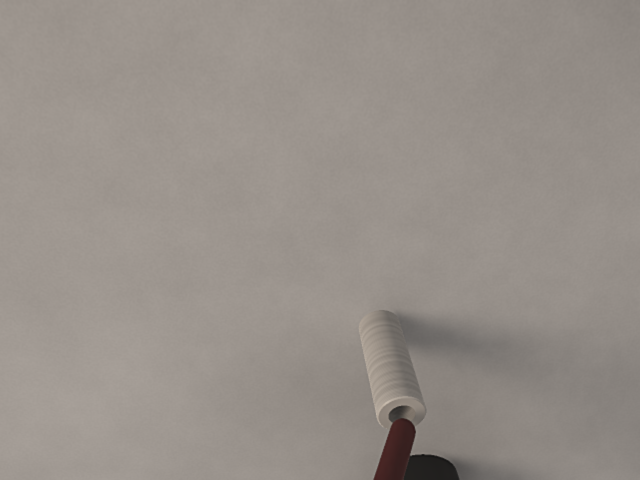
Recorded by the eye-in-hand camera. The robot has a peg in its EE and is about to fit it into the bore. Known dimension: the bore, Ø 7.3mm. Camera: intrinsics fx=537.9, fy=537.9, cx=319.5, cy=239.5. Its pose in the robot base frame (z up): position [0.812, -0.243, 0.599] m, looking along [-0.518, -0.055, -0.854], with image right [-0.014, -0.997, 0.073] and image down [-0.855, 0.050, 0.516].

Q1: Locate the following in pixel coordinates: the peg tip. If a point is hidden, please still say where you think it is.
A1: (405, 422)

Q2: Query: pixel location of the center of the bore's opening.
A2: (401, 415)

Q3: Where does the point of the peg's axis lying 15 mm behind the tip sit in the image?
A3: (391, 469)

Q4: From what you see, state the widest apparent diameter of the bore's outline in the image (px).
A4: 27 px

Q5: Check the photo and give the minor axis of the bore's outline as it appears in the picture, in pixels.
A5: 18 px

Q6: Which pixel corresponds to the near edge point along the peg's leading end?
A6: (405, 417)

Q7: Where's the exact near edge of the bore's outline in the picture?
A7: (399, 405)

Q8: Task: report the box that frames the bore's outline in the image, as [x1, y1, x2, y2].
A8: [388, 405, 415, 424]

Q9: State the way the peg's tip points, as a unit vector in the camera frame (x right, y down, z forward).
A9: [0.36, -0.48, 0.80]

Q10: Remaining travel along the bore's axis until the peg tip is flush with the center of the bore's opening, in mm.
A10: 2.6 mm

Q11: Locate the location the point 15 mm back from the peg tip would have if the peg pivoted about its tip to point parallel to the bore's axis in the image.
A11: (419, 473)

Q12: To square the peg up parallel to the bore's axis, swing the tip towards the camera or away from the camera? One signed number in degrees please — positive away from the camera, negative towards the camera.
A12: -7

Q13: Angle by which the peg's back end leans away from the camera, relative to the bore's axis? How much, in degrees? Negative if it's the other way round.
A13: -7

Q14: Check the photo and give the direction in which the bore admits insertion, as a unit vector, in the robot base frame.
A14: [0.00, 0.00, -1.00]

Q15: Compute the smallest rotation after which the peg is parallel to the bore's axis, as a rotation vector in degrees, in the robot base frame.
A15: [25, -1, 0]

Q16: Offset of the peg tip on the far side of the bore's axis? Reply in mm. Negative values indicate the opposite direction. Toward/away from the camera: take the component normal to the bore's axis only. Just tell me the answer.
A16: -0.2

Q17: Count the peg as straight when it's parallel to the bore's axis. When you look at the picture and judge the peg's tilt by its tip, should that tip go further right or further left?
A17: The tip should go further left.

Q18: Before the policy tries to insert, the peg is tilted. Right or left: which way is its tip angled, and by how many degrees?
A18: Right, 24 degrees
